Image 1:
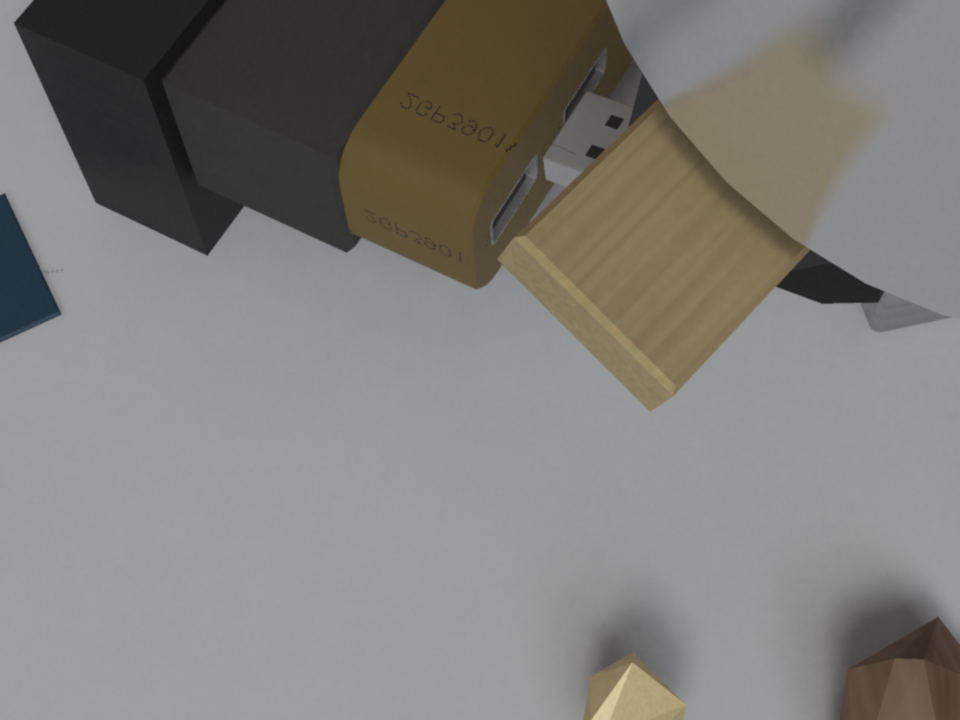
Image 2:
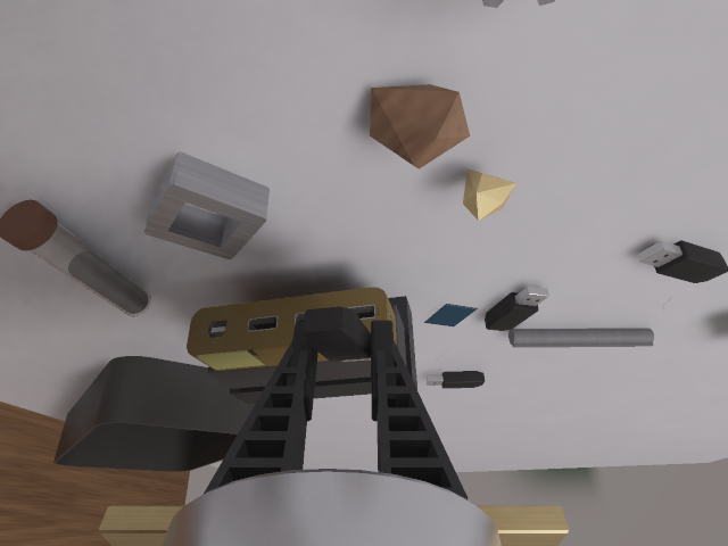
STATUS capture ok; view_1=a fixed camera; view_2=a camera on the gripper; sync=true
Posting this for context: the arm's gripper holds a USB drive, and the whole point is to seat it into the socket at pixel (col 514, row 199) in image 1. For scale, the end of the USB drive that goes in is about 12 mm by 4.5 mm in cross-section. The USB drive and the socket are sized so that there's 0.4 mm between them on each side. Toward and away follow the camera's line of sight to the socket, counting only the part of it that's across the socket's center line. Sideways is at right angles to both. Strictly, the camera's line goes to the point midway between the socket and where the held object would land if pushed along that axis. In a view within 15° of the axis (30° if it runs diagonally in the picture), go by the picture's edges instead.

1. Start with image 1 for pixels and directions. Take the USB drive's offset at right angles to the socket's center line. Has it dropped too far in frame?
No
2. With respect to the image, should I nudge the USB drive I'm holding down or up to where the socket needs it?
down
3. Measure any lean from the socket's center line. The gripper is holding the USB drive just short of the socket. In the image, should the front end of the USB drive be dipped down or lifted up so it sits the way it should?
up
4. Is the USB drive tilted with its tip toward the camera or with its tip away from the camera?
It's tilted 4.5° with its tip away from the camera.
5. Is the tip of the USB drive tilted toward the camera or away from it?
away
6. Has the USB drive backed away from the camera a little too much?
No
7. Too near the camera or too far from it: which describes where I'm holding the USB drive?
Too near the camera.
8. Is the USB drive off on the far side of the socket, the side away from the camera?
No
